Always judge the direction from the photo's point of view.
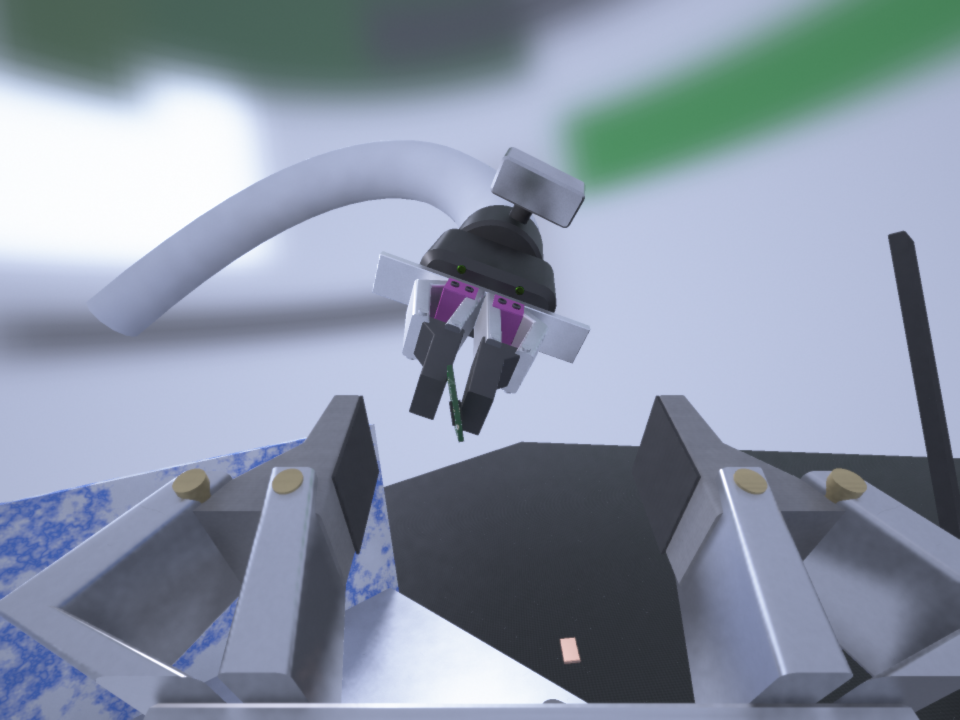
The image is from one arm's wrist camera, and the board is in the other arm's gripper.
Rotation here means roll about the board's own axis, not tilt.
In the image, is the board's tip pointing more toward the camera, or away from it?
toward

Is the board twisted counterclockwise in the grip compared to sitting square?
yes
